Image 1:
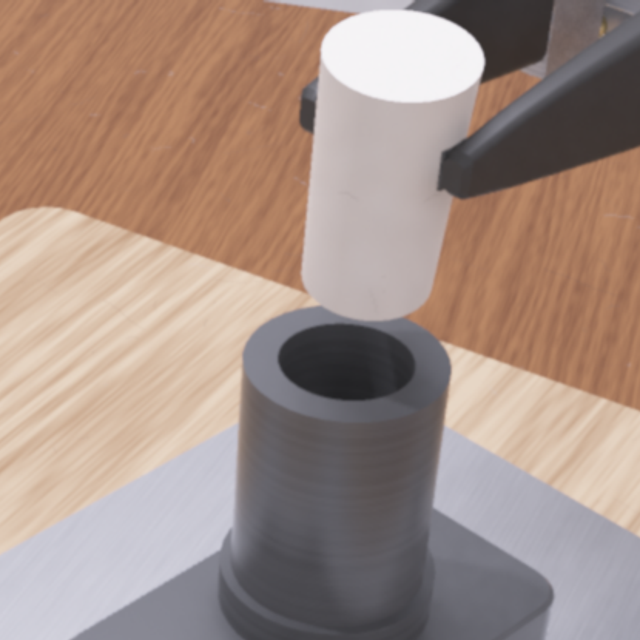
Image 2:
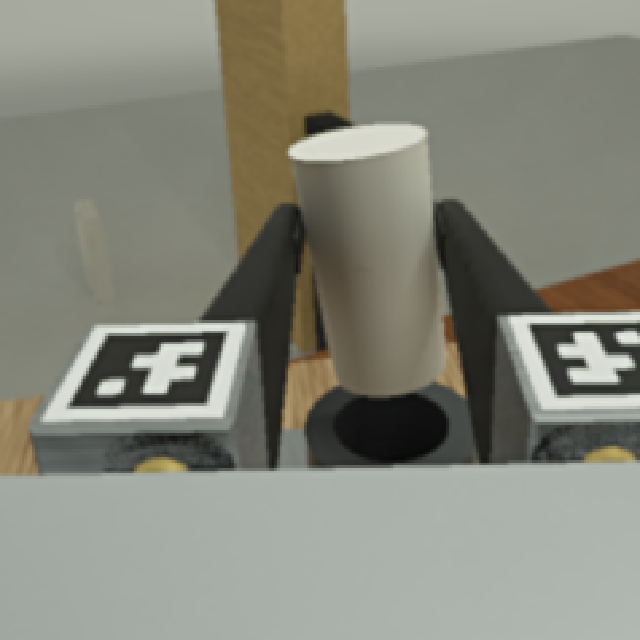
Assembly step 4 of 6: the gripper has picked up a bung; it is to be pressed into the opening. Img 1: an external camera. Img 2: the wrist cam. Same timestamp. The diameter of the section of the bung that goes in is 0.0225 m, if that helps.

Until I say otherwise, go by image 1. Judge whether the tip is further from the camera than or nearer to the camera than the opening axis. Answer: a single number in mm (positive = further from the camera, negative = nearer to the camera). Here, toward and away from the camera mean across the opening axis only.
2.2
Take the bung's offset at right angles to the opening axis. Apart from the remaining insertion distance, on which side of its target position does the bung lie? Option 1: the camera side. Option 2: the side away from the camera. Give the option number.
2
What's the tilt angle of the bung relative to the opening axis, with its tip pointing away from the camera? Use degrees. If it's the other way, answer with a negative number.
8
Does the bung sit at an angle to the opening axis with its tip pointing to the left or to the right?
left
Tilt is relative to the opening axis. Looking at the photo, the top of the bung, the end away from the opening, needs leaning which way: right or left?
left
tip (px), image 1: (366, 277)
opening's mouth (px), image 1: (346, 361)
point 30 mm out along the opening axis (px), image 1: (361, 207)
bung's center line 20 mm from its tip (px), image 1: (381, 181)
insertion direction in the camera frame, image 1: [0.04, 0.80, 0.60]
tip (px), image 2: (390, 366)
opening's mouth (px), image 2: (391, 423)
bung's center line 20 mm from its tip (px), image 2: (375, 268)
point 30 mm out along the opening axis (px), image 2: (390, 291)
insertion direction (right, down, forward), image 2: [0.03, 0.93, 0.38]
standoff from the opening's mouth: 15.5 mm
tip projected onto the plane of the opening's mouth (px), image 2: (391, 433)
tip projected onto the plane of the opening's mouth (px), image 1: (358, 354)
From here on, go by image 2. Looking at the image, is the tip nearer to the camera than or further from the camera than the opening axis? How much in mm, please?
3.0 mm nearer
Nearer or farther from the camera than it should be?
nearer
